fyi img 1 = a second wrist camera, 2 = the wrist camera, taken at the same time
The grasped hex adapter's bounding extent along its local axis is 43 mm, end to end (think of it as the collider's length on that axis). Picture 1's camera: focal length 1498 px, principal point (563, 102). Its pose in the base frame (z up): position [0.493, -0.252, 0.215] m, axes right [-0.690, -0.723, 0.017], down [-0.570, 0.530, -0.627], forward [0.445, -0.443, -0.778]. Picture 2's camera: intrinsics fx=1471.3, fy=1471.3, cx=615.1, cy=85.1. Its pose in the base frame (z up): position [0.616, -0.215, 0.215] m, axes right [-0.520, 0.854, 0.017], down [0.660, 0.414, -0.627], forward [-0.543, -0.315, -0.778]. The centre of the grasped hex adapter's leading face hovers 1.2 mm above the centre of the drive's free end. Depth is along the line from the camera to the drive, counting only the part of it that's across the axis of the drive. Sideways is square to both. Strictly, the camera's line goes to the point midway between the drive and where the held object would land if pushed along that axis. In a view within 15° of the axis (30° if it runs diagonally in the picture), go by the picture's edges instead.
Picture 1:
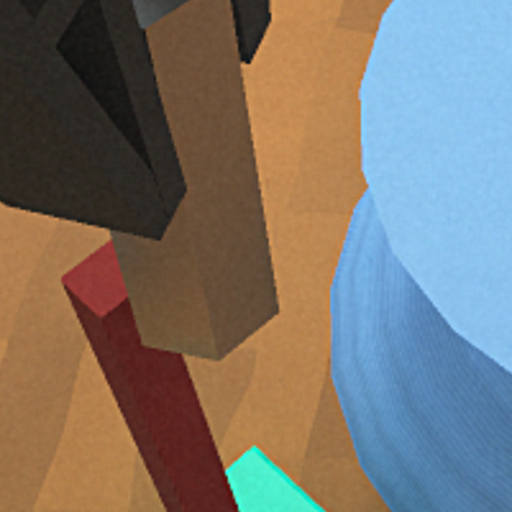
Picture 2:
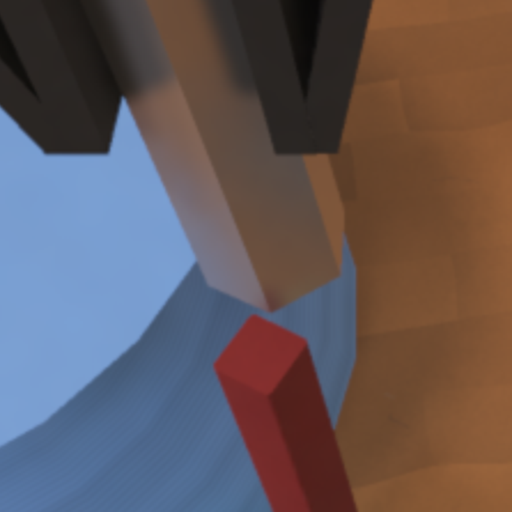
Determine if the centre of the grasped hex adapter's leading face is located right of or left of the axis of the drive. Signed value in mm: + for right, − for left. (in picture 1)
7.6
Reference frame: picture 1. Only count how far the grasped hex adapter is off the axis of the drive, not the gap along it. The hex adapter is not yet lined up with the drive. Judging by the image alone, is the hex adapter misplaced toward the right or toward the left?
Toward the right
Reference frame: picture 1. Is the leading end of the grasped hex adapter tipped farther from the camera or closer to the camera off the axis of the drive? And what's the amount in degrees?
closer, 1°
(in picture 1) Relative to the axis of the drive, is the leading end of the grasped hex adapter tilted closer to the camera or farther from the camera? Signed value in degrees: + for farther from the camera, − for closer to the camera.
-1
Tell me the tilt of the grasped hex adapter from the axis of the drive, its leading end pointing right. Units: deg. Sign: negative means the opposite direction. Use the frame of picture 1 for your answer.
-3
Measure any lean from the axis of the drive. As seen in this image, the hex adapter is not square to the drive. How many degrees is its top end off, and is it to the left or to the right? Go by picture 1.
3 degrees, to the right
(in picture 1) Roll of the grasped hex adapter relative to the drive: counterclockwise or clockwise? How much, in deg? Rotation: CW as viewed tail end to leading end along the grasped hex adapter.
0°
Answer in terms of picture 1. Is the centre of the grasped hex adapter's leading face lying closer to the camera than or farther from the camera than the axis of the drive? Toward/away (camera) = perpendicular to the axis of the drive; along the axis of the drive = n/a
closer
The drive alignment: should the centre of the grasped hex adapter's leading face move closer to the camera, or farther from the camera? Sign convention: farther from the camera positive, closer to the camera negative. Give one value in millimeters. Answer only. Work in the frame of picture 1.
7.0
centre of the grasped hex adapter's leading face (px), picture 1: (205, 298)
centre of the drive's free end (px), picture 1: (107, 277)
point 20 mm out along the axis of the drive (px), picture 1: (54, 148)
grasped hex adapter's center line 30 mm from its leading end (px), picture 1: (157, 81)
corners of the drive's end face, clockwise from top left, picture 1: (58, 279), (113, 237), (155, 275), (100, 318)
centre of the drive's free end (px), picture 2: (260, 353)
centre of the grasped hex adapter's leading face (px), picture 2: (278, 250)
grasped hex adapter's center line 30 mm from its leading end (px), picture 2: (200, 39)
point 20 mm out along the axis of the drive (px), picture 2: (218, 233)
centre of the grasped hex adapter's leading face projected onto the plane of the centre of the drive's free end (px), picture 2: (280, 257)
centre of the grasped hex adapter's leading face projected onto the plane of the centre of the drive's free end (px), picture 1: (207, 305)
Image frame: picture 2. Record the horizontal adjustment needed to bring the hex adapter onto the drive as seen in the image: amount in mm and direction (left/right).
4.4 mm left
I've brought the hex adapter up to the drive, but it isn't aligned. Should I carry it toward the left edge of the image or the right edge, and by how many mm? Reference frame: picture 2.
The left edge, 4.4 mm
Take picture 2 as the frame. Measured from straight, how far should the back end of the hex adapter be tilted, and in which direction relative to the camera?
3°, toward the camera
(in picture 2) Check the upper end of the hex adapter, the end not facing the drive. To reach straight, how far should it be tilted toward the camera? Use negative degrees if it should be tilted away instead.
3°
